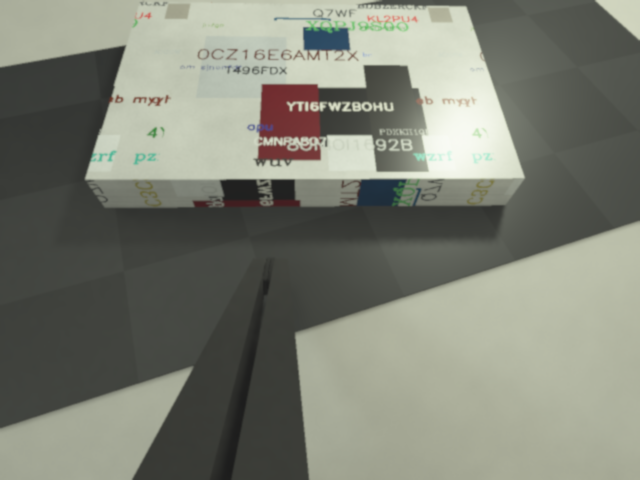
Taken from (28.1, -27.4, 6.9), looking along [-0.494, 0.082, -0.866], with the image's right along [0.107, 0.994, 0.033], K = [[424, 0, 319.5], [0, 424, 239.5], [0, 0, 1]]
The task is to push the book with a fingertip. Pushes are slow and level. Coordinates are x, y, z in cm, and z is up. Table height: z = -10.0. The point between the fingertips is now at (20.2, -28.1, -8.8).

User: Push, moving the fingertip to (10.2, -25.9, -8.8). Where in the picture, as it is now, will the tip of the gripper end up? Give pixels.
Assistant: (303, 94)

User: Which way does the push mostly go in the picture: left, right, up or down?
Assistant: up

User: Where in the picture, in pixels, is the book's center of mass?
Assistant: (307, 94)

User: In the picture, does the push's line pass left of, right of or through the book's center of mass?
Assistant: Through it

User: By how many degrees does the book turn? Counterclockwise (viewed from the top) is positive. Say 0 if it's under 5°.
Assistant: 0

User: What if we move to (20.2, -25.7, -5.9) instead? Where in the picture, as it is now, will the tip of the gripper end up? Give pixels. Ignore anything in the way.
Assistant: (332, 223)

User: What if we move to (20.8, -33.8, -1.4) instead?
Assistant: (16, 171)
